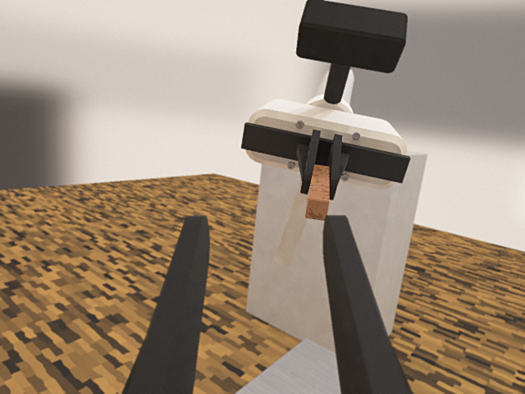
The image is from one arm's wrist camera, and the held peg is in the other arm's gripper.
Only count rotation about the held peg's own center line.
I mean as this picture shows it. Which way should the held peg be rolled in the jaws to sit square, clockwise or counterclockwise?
Clockwise
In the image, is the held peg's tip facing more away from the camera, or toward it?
Toward
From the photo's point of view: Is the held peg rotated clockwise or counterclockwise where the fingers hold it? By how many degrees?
Counterclockwise, 5°
